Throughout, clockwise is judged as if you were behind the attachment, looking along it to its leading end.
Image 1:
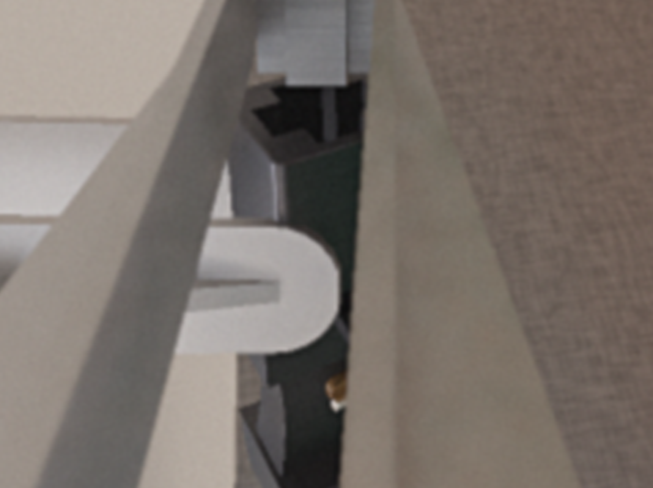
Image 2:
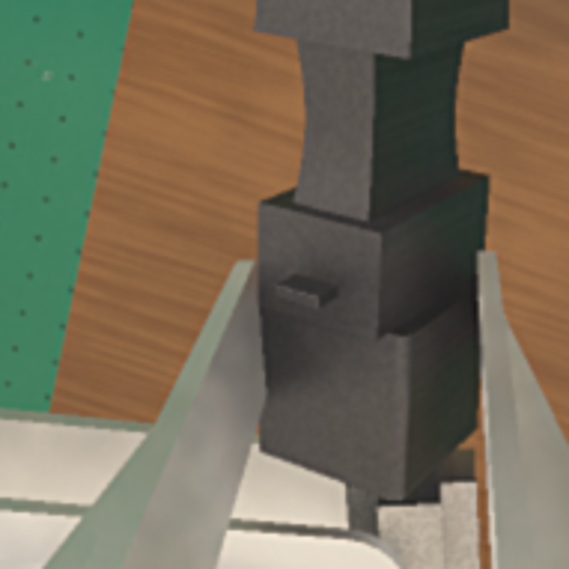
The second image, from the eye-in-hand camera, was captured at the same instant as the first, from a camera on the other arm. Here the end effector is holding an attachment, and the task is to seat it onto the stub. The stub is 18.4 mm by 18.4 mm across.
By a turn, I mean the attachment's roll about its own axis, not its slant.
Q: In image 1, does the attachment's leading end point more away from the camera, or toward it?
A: toward
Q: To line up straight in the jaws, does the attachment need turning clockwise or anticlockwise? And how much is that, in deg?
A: 29 degrees anticlockwise
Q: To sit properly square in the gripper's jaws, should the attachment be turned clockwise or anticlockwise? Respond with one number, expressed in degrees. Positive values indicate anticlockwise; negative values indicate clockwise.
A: 29
